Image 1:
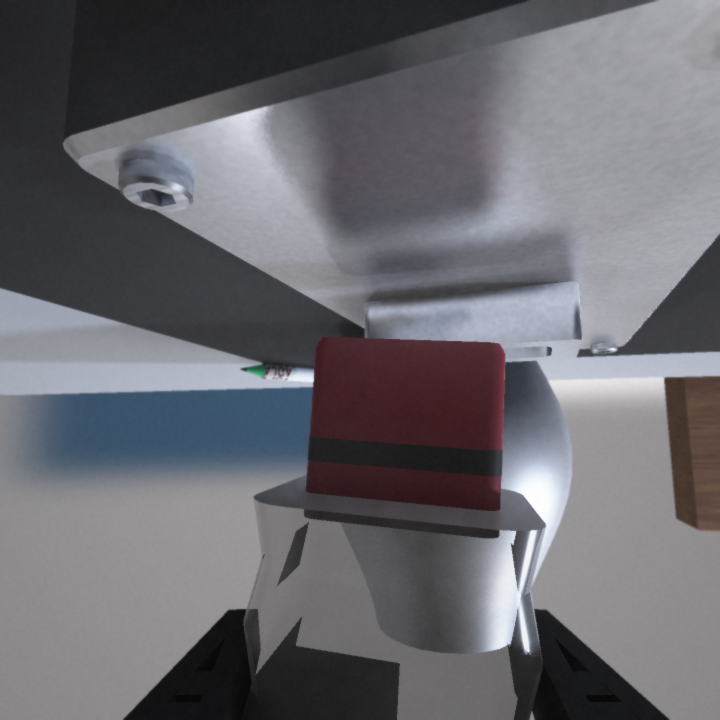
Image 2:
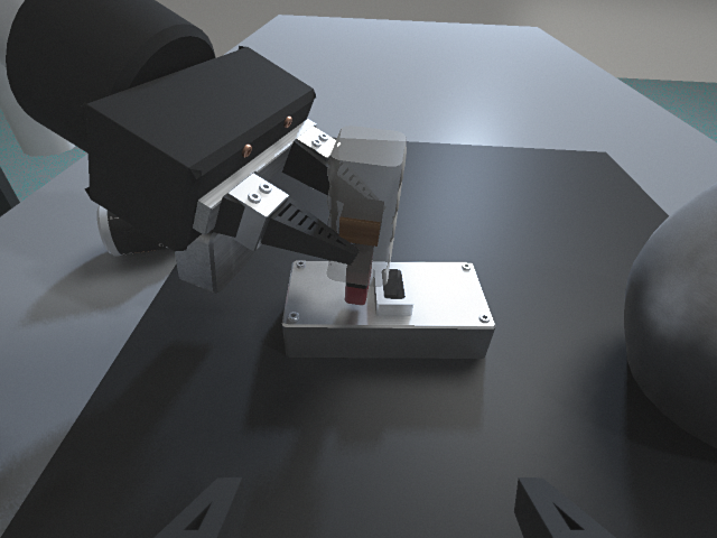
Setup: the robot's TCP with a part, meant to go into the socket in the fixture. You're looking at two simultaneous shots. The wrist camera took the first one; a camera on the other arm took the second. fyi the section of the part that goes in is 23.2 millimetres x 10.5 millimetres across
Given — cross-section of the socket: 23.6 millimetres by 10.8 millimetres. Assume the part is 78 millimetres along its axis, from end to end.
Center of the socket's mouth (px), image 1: (473, 355)
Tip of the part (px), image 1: (410, 345)
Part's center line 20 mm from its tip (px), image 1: (402, 502)
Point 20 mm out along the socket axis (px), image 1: (477, 483)
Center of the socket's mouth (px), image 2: (393, 283)
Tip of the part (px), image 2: (358, 288)
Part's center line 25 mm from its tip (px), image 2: (361, 251)
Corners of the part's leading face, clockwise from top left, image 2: (351, 272), (370, 275), (364, 306), (344, 302)
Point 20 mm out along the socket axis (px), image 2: (396, 252)
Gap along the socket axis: 1.0 mm
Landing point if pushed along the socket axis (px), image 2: (358, 290)
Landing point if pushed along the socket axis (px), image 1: (410, 337)
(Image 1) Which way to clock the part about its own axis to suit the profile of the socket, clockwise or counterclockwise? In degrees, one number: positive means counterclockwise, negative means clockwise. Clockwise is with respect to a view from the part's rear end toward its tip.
+9
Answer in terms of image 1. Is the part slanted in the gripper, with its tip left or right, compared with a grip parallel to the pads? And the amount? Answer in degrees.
4° right
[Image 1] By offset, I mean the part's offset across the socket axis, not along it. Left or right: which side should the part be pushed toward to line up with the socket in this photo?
right
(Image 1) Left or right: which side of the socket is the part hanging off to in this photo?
left
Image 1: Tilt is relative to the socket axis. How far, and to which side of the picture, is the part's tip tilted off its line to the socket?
4° to the right
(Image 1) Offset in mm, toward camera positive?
17.0 mm
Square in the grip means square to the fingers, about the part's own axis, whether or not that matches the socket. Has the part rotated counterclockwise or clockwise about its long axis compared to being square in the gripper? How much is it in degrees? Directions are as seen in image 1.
11° counterclockwise
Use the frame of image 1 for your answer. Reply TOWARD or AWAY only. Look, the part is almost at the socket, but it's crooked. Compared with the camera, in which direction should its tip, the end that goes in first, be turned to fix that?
AWAY
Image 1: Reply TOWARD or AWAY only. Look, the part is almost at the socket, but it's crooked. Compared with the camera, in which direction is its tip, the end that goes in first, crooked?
TOWARD
